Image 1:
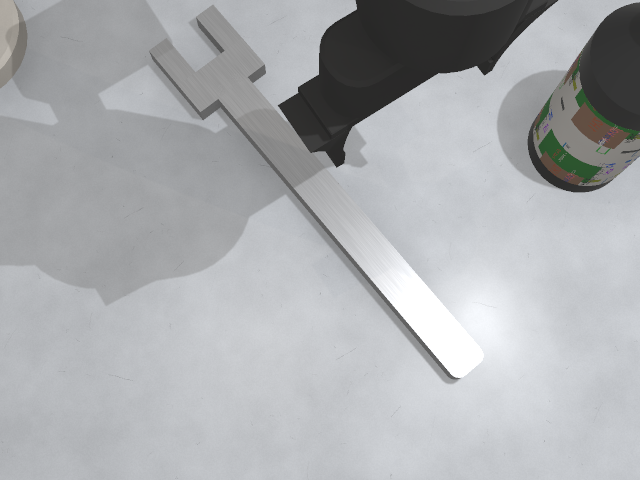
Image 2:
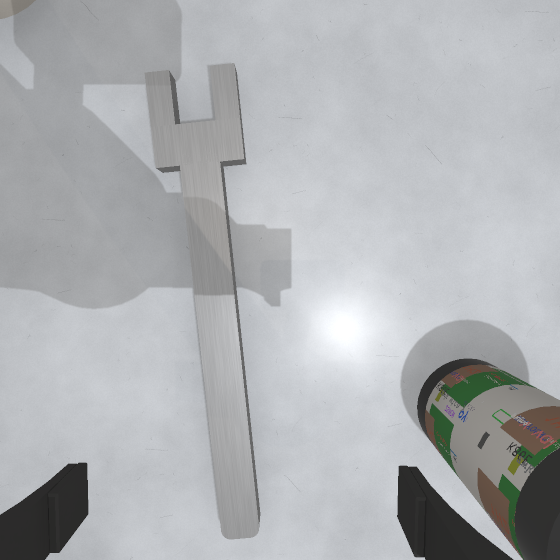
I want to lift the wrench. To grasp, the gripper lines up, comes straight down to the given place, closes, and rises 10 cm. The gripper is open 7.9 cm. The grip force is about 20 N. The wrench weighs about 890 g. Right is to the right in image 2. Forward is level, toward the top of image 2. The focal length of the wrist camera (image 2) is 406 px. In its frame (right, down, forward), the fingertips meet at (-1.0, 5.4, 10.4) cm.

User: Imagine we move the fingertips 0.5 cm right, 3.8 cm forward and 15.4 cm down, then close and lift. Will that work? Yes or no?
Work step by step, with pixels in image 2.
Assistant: Open fingertips: (212, 288) and (338, 289)
Their height above the table: 0.6 cm
Way in: a finger hits the wrench at (209, 300).
Answer: No

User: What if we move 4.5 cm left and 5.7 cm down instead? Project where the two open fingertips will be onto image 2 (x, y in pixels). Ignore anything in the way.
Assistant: (45, 404) and (243, 406)

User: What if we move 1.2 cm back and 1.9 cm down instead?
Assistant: (119, 491) and (378, 493)

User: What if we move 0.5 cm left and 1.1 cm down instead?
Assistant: (89, 465) and (368, 468)

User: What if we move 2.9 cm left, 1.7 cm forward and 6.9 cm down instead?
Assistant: (98, 356) and (284, 357)

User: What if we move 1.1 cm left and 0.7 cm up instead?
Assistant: (30, 503) and (359, 507)

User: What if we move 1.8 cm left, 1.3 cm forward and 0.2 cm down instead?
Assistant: (23, 434) and (327, 437)

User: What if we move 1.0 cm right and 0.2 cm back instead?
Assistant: (127, 494) and (436, 498)
